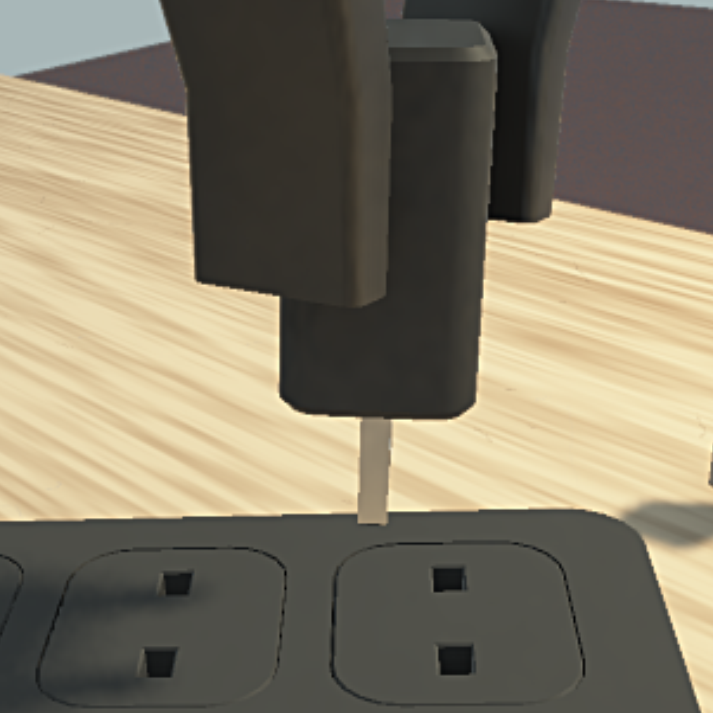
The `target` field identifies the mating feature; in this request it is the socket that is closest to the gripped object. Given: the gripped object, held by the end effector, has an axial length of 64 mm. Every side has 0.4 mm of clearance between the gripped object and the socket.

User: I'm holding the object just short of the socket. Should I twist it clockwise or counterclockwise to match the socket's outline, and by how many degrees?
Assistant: Counterclockwise, 2 degrees.
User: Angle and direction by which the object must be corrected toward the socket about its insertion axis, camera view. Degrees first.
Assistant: 2° counterclockwise
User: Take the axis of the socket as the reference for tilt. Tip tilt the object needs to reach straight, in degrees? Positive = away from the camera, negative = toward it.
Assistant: +5°
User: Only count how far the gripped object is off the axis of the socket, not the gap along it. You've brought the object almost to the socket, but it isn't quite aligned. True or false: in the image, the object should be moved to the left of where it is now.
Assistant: False
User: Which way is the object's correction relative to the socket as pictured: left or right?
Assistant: Right
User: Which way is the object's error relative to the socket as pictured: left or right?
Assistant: Left
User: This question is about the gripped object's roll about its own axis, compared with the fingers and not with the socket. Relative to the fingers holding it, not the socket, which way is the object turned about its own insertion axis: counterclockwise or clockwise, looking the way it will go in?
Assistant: Counterclockwise
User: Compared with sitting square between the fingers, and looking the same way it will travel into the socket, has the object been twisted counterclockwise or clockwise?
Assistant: counterclockwise
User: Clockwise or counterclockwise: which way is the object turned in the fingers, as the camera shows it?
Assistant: counterclockwise
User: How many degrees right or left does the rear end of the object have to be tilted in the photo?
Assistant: 4° left.
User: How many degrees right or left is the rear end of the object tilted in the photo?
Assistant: 4° right.
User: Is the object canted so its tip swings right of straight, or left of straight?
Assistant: Left
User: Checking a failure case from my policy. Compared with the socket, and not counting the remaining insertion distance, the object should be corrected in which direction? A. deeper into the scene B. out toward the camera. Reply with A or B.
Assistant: B
